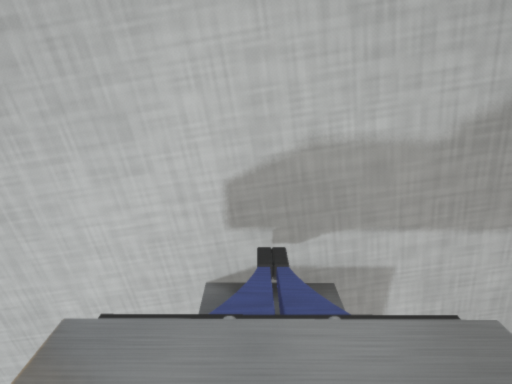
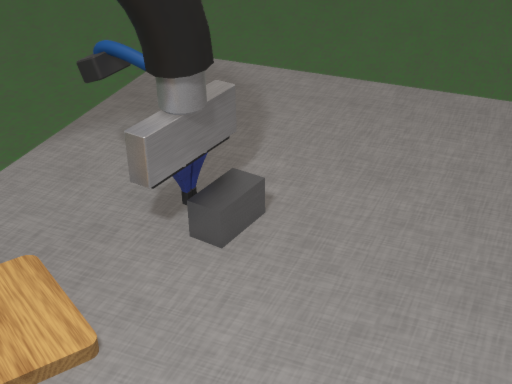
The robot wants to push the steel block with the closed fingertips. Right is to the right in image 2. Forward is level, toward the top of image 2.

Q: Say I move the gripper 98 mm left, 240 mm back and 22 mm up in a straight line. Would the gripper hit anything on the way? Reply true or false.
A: false
